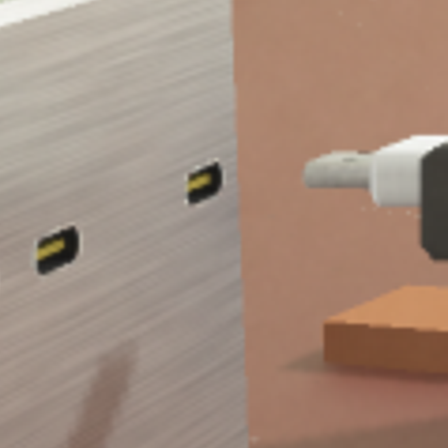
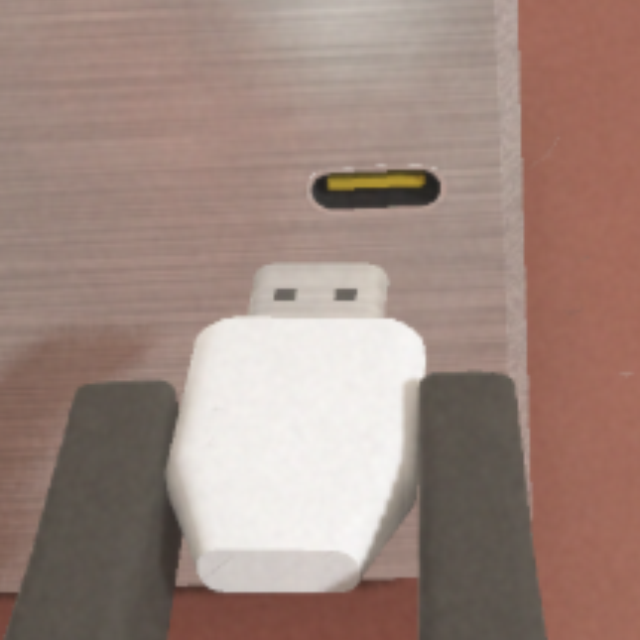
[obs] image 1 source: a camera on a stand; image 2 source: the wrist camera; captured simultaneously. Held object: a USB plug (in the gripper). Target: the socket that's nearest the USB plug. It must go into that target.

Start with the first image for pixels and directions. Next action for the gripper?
Move the USB plug 0.0014 m toward the bottom of the picture and 0.0032 m further from the camera. Then slide it straight in.
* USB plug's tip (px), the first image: [319, 170]
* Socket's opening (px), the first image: [203, 183]
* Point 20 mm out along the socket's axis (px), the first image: [418, 187]
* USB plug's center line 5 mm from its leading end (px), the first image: [374, 170]
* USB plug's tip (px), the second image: [321, 277]
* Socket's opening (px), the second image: [376, 189]
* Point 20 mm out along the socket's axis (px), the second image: [365, 383]
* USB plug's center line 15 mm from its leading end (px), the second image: [297, 442]
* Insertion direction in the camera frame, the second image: [0.00, -0.64, 0.77]
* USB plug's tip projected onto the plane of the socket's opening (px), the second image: [331, 167]
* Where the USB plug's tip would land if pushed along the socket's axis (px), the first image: [191, 168]

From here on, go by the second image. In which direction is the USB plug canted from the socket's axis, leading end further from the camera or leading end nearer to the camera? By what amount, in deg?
Further, 1 degree

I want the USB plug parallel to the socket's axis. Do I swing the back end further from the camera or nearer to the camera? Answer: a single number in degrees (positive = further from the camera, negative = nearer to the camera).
1

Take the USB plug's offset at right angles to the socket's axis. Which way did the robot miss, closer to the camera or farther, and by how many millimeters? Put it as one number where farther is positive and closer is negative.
-1.5 mm

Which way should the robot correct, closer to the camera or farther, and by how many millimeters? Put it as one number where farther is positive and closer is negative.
+1.5 mm
